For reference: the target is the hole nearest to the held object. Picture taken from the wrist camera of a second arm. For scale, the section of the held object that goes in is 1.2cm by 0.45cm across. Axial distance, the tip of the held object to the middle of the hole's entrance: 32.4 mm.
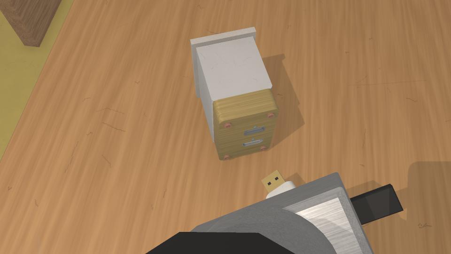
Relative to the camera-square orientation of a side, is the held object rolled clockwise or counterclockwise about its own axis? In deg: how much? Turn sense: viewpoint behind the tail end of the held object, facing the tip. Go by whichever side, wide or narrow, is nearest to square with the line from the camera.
Counterclockwise, 5 degrees

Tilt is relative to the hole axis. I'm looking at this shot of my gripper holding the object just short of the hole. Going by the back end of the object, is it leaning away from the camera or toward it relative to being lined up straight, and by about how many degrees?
Toward the camera, 19°

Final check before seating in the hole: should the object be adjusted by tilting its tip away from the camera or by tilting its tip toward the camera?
It should be adjusted by tilting its tip 19° toward the camera.

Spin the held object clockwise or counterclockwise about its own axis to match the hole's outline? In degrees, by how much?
Clockwise, 24 degrees

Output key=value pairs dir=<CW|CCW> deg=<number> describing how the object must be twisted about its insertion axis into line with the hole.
dir=CW deg=24

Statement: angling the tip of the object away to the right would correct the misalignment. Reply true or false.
true

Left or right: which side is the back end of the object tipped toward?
Right

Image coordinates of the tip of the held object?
(270,176)

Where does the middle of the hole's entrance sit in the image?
(254,131)

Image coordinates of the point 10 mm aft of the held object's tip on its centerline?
(277,187)

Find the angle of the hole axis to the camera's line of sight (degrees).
65 degrees

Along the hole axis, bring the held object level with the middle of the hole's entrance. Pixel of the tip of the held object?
(254,131)
